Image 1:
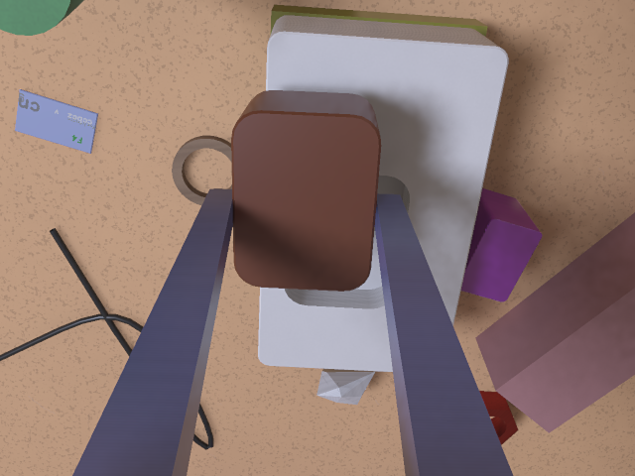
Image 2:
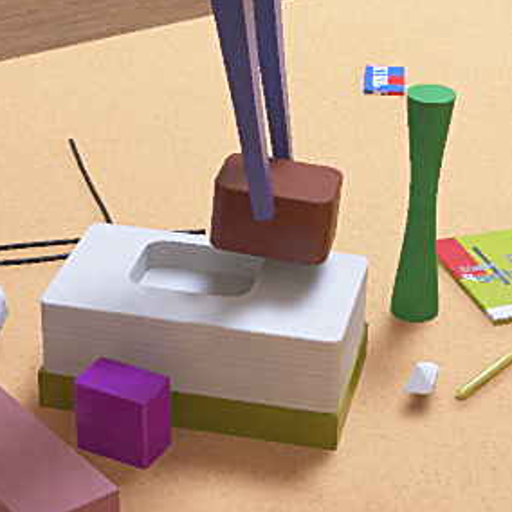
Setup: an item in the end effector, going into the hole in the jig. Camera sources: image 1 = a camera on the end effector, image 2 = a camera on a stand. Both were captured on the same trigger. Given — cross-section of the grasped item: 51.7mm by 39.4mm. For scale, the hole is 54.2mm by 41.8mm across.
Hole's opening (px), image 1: (344, 244)
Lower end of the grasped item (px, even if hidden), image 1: (309, 173)
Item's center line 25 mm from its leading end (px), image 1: (304, 201)
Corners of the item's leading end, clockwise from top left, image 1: (248, 90), (375, 96), (363, 248), (249, 243)
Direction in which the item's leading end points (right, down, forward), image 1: [0.03, -0.40, 0.91]
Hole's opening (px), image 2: (196, 267)
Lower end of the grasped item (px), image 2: (273, 238)
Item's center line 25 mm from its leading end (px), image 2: (278, 186)
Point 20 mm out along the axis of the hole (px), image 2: (197, 227)
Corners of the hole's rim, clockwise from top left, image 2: (150, 238), (268, 252), (246, 299), (123, 282)
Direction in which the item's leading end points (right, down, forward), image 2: [-0.09, 0.88, 0.46]
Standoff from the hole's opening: 10.9 mm
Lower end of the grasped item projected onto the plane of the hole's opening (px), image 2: (272, 260)
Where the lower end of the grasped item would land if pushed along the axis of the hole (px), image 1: (309, 161)

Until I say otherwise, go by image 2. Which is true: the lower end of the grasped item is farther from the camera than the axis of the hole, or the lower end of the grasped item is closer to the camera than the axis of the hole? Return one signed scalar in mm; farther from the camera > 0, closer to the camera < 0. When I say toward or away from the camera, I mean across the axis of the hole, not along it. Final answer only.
7.2

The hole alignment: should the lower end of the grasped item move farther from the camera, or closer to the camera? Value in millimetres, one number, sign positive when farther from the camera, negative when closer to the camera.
-7.2

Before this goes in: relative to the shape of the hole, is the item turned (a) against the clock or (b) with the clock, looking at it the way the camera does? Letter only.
a

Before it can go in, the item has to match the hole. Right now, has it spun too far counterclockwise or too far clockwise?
counterclockwise
